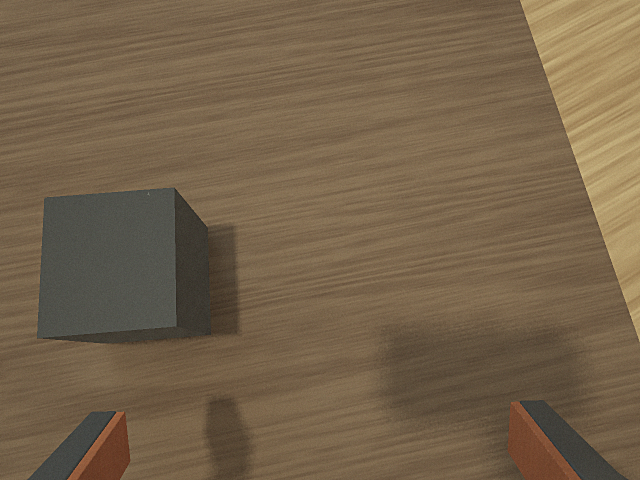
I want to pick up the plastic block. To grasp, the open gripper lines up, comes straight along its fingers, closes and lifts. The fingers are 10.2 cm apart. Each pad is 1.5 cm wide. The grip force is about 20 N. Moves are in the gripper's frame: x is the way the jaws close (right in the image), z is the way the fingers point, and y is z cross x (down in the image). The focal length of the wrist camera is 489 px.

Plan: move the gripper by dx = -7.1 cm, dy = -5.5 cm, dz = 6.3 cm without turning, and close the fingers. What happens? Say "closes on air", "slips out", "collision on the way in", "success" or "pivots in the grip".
success

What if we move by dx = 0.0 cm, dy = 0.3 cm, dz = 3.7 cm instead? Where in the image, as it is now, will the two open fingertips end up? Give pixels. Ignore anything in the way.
(169, 380) and (465, 372)

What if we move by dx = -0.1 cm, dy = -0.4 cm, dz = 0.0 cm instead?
(124, 424) and (506, 414)

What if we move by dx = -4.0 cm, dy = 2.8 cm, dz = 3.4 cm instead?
(56, 455) and (351, 447)

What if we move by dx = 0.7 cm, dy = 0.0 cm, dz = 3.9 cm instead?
(192, 369) and (485, 362)

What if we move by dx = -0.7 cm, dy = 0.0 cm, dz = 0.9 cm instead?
(116, 418) and (472, 409)
